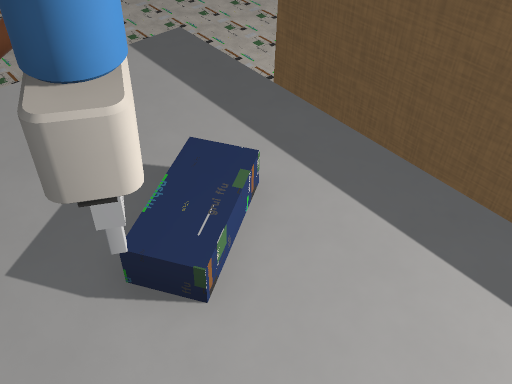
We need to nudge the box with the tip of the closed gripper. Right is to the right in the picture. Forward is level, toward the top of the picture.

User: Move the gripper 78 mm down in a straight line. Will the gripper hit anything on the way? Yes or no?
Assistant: No
